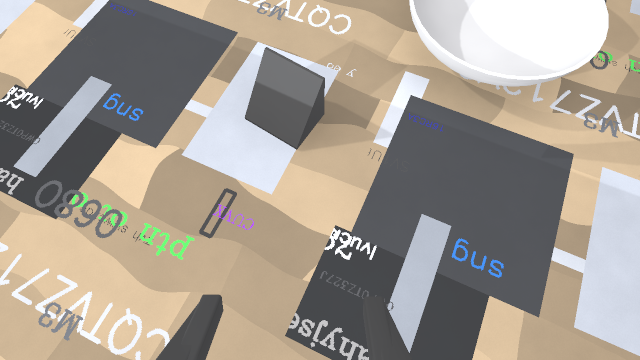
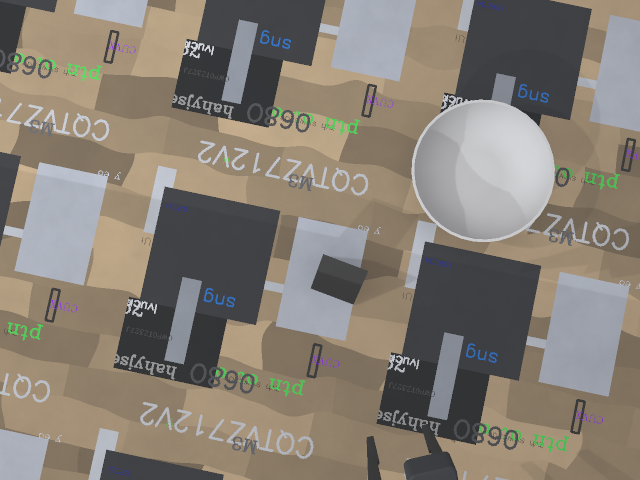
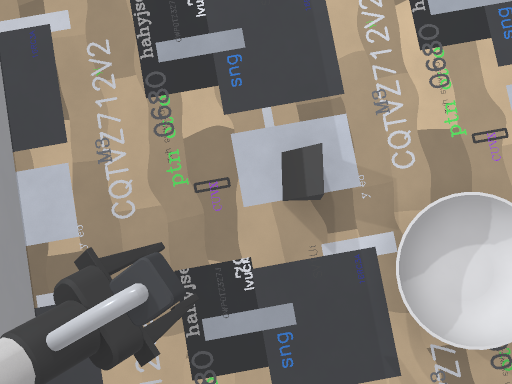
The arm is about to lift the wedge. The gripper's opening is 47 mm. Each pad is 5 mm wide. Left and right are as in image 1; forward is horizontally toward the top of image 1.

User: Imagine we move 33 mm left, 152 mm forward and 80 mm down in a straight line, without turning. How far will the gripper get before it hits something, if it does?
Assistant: All the way
